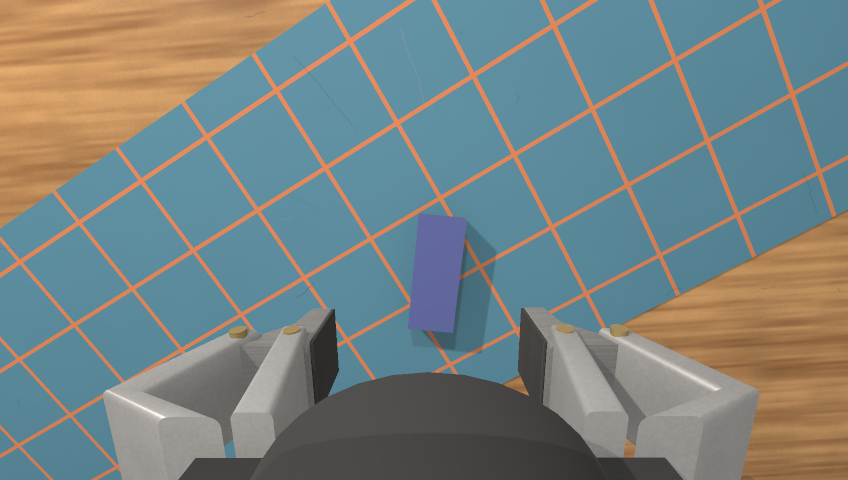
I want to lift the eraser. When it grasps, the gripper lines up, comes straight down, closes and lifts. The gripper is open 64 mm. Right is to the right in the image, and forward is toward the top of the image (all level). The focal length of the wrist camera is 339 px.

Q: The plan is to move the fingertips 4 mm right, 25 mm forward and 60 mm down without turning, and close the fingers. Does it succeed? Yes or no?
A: Yes

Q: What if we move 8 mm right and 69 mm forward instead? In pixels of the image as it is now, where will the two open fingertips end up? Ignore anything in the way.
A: [351, 134] and [558, 132]

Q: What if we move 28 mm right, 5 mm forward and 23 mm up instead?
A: [413, 365] and [640, 364]

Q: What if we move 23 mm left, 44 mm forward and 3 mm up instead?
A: [254, 218] and [455, 217]

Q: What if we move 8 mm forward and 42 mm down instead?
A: [359, 279] and [496, 278]

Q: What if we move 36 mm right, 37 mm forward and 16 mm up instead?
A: [444, 248] and [672, 246]

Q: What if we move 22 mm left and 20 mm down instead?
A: [297, 315] and [452, 314]

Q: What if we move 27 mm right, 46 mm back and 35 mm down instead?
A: [416, 392] and [550, 391]
